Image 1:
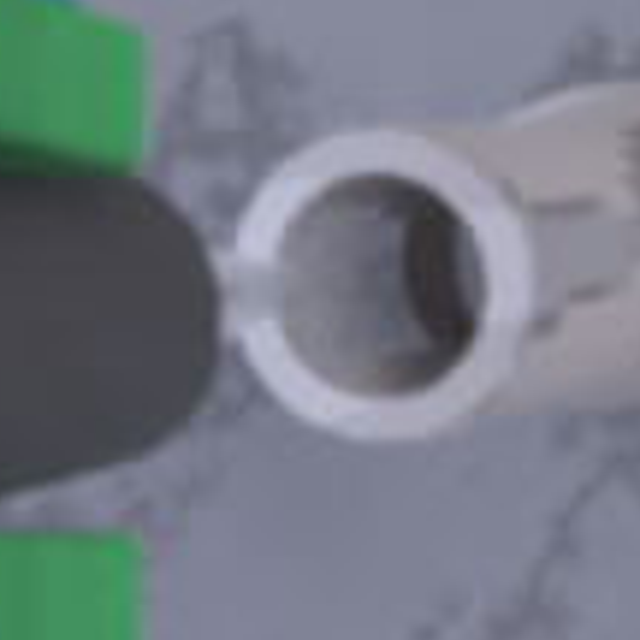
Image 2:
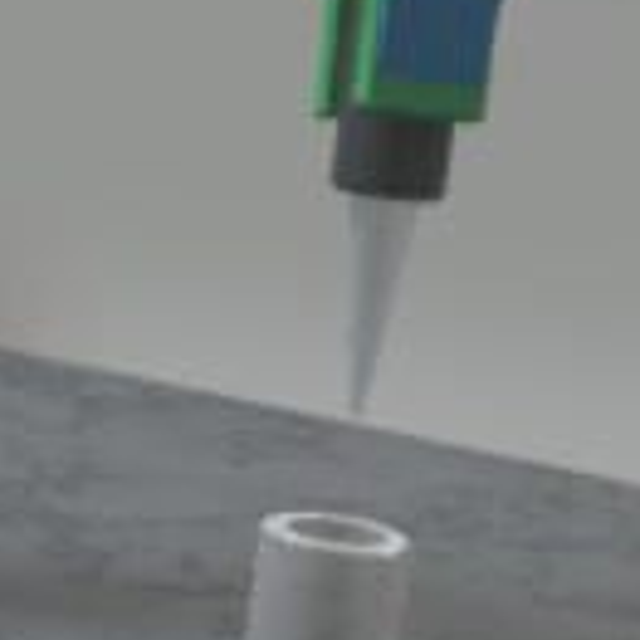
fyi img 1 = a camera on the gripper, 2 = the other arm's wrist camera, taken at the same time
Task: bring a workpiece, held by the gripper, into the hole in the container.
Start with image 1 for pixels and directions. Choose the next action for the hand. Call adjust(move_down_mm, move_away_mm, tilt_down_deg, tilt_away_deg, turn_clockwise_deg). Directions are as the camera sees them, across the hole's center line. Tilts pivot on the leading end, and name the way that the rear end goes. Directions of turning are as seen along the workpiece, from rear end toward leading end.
adjust(1.1, 0.8, 0, 0, 0)
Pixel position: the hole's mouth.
(378, 286)
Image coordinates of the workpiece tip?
(294, 283)
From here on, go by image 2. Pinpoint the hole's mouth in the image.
(336, 531)
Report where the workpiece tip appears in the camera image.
(355, 412)
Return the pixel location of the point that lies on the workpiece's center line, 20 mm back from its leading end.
(374, 281)
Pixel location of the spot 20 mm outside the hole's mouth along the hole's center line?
(355, 402)
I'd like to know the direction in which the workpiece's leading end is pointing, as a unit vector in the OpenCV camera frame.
[-0.13, 0.98, 0.17]
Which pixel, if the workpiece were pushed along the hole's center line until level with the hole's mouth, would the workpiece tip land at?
(338, 530)
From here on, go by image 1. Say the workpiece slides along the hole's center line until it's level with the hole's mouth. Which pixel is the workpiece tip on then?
(386, 269)
